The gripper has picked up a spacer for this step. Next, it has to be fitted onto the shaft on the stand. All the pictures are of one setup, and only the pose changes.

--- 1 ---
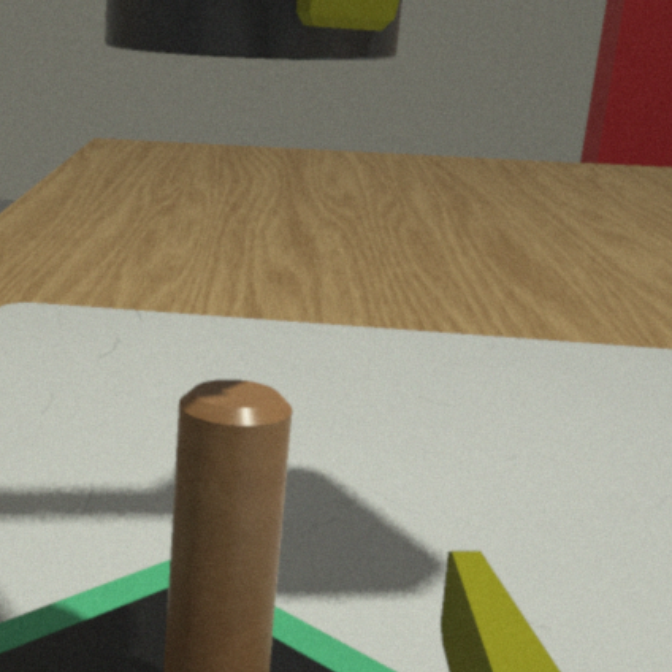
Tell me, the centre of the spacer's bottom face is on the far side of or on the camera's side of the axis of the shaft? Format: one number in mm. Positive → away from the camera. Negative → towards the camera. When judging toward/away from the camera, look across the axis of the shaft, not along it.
1.9
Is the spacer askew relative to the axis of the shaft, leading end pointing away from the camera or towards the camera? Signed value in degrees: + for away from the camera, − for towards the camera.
0
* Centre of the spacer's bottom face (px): (248,50)
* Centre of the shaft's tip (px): (236,393)
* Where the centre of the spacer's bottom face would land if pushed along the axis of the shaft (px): (225,388)
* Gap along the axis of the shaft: 51.1 mm

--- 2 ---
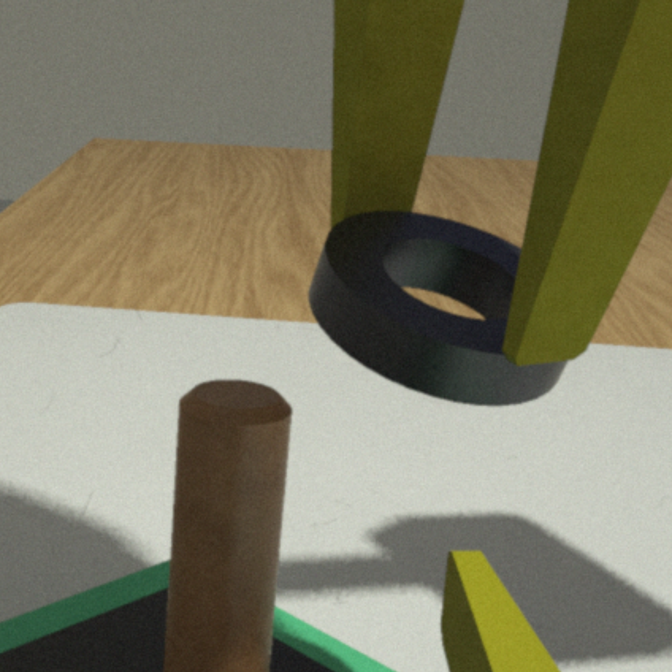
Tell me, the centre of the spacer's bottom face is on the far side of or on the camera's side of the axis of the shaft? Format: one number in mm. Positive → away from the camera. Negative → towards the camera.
14.6
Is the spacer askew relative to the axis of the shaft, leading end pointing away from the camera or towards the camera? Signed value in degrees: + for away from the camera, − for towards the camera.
15
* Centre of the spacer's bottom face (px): (433,327)
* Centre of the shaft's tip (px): (236,393)
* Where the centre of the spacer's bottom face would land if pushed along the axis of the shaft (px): (426,382)
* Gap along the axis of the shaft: 9.4 mm

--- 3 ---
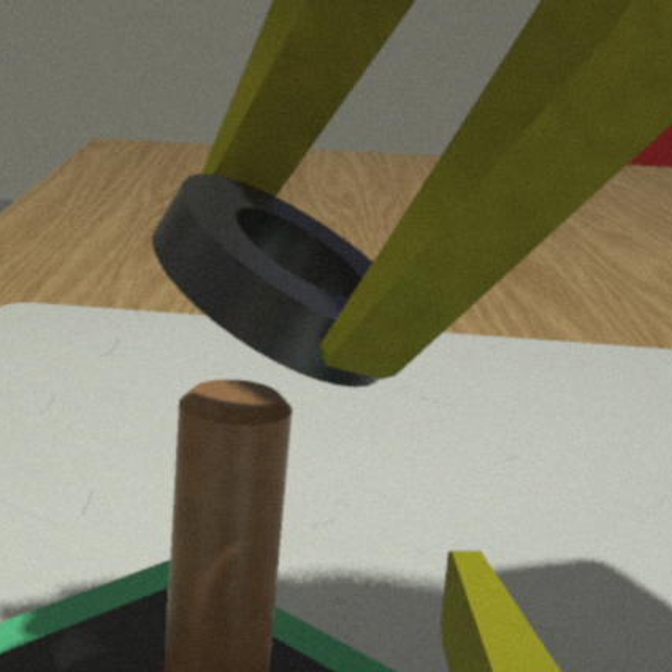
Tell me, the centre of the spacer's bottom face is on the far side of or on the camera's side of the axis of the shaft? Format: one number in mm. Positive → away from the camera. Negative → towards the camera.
3.2
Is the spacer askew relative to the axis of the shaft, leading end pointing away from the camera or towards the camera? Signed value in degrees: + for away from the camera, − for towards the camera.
8
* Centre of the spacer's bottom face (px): (268,301)
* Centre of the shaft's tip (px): (236,393)
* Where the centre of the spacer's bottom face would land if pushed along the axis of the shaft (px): (261,388)
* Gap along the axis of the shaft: 14.1 mm

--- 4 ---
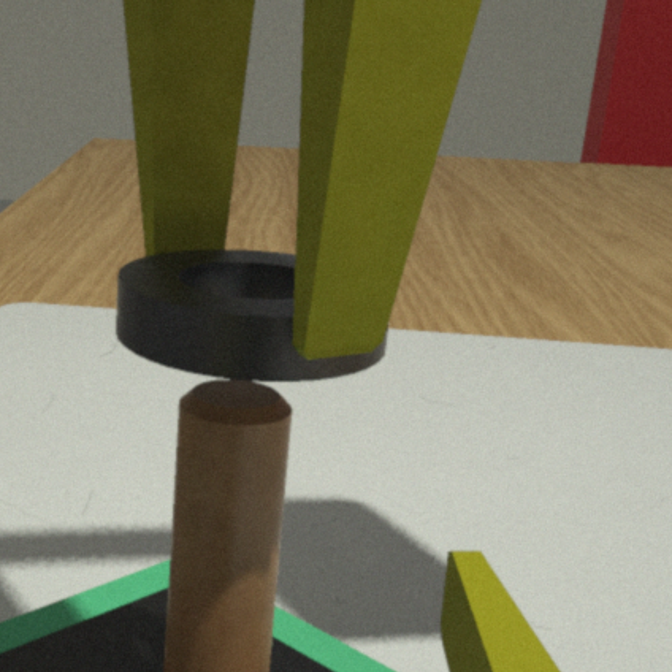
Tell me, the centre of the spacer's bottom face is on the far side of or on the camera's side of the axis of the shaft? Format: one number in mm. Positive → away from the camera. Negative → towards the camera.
1.3
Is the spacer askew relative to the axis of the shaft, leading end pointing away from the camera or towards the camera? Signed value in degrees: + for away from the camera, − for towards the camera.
0
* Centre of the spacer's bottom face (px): (249,339)
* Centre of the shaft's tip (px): (236,393)
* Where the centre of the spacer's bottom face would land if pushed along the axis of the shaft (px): (245,391)
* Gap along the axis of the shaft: 8.5 mm
